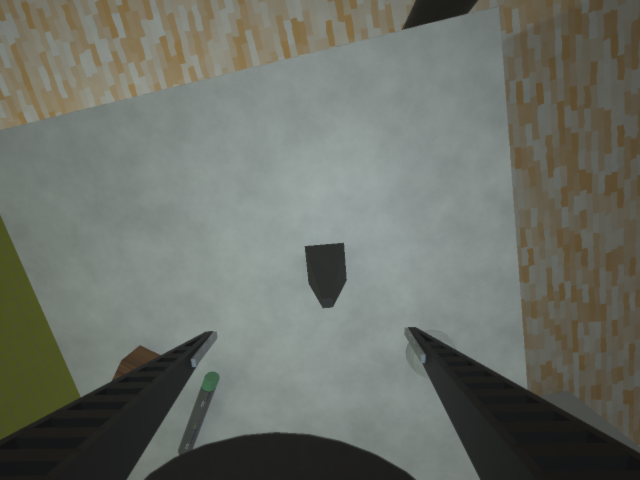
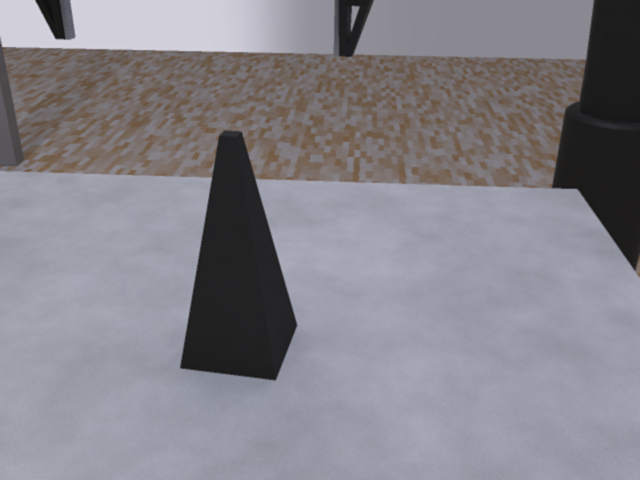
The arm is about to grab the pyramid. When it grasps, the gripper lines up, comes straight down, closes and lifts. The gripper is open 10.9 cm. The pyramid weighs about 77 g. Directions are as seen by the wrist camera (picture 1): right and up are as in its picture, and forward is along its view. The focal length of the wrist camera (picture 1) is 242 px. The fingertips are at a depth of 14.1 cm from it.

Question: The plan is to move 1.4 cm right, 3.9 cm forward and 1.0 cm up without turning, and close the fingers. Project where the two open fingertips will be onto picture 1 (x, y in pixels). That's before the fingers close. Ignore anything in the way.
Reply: [258, 301] and [405, 297]

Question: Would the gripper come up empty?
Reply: No.

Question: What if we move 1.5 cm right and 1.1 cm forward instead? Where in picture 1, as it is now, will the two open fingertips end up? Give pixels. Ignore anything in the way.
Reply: [248, 327] and [421, 323]

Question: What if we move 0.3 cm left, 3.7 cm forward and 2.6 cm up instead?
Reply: [234, 280] and [382, 276]

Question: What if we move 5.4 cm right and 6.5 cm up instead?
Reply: [309, 224] and [497, 218]

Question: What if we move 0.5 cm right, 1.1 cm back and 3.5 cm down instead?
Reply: [218, 407] and [420, 404]
